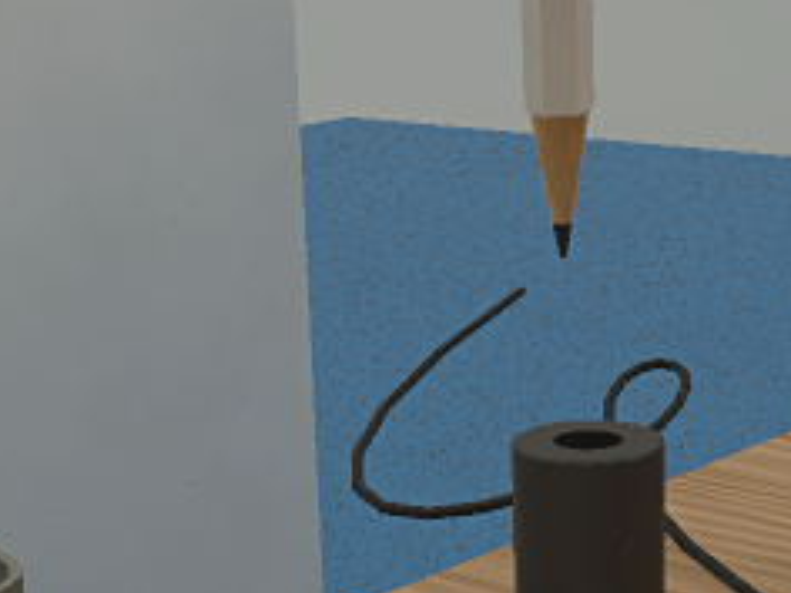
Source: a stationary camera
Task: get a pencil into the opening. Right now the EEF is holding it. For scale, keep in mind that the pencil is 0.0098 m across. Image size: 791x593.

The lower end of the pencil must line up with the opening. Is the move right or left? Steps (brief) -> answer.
Bottom at (563, 257), opening at (588, 440)
Gap along the axis ≈ 26.8 mm
Pushed straight in, it lands at (566, 437)
Its miss has a component of 22.1 px left
Scale that way ≈ 6.9 px/mm
Offset = 22.1 / 6.9 = 3.2 mm
=> right
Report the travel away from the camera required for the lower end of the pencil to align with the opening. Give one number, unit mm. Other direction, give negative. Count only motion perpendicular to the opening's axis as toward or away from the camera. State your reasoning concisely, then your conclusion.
Bottom at (563, 257), opening at (588, 440)
Gap along the axis ≈ 26.8 mm
Pushed straight in, it lands at (566, 437)
Its miss has a component of 2.7 px away from the camera
Scale that way ≈ 1.92 px/mm
Offset = 2.7 / 1.92 = 1.4 mm
=> -1.4
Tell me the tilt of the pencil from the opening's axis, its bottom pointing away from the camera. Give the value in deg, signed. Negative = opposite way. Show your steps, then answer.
If it were straight, the pencil would be seen about 78° from end-on
It's seen about 75° from end-on
Its rear end leans 78 - 75 = 3° toward the camera, so its bottom points away from the camera
=> 3
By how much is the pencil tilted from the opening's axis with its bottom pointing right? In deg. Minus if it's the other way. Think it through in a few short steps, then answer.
Bottom at (563, 257)
30 mm back along its center line: (557, 46)
If it were straight, that would be at (560, 44)
The difference has a component of 2.2 px left
At about 7.27 px/mm, that's 2.2 / 7.27 = 0.3 mm
Its rear end leans asin(0.3 / 30) = 1° that way, so its bottom points right
=> 1
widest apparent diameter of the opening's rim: 71 px
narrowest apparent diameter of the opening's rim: 20 px
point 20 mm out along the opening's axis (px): (586, 305)
